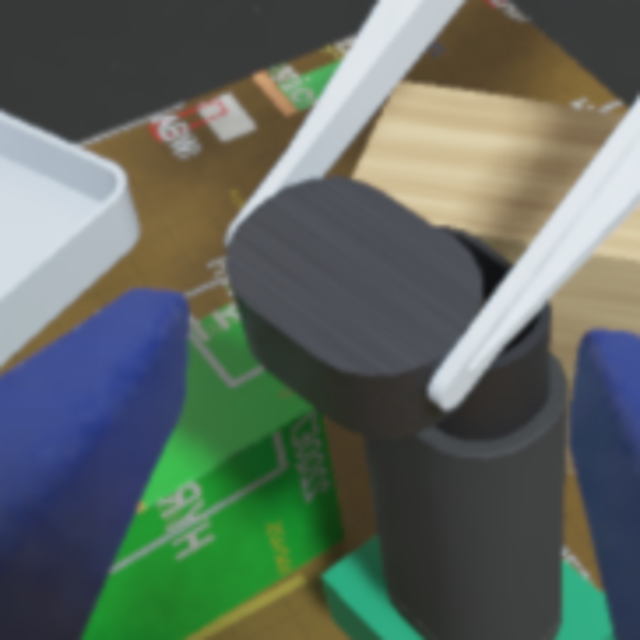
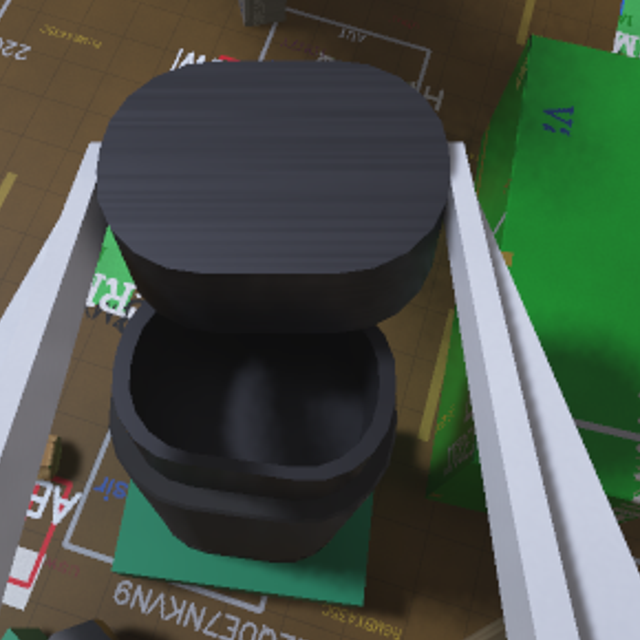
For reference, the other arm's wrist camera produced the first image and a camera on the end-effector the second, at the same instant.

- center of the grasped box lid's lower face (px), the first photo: [363, 337]
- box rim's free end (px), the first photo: [453, 293]
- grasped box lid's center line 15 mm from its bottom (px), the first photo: [356, 292]
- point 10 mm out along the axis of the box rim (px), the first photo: [451, 259]
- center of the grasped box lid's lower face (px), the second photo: [280, 230]
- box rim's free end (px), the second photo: [255, 374]
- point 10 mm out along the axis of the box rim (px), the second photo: [256, 357]
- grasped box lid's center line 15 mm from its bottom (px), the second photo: [276, 183]
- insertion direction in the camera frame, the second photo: [-0.08, 0.44, 0.89]
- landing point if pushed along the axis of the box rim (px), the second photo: [279, 240]
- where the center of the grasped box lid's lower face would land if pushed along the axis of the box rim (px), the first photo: [365, 351]
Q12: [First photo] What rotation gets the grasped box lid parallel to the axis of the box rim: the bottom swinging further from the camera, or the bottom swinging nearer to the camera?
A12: nearer
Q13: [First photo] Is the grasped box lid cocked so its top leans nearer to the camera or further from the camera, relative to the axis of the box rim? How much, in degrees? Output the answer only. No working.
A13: 6° nearer
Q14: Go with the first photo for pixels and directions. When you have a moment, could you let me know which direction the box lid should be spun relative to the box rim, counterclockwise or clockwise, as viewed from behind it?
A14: Clockwise
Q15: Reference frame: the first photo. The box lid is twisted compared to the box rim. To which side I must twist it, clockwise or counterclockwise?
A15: Clockwise
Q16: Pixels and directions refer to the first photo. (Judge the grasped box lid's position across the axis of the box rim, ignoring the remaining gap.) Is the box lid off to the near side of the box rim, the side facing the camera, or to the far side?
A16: near
